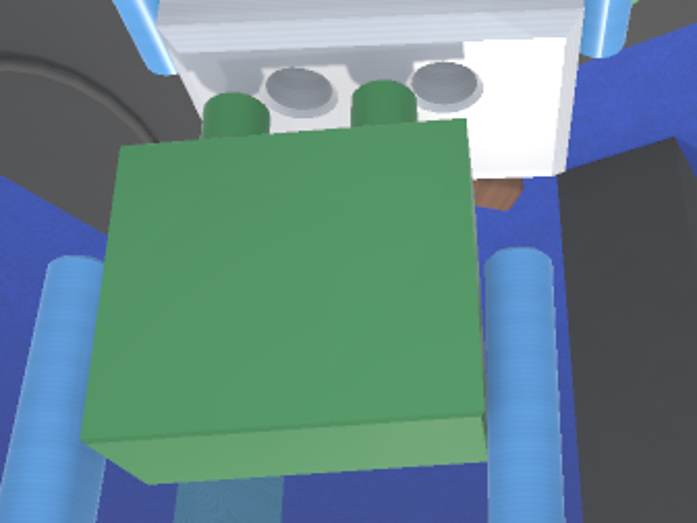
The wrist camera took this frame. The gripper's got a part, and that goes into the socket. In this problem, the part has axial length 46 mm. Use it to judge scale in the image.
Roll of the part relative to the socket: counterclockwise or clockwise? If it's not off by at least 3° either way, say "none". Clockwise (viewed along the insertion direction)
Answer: none

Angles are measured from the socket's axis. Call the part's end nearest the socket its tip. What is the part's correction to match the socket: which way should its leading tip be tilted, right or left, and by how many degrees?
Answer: Right, 2 degrees

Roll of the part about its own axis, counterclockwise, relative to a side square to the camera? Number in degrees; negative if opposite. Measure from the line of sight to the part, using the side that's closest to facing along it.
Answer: 14

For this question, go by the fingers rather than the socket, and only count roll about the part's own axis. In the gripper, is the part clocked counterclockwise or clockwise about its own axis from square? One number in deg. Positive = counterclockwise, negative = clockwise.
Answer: 2
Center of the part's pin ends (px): (310, 104)
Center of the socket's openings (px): (371, 91)
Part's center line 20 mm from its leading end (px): (306, 240)
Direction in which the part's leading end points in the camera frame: [-0.05, -0.90, 0.43]
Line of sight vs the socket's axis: 51°
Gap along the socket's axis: 2.5 mm
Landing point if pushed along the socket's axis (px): (311, 88)
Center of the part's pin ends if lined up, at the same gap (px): (371, 106)
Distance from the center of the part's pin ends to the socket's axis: 7.7 mm
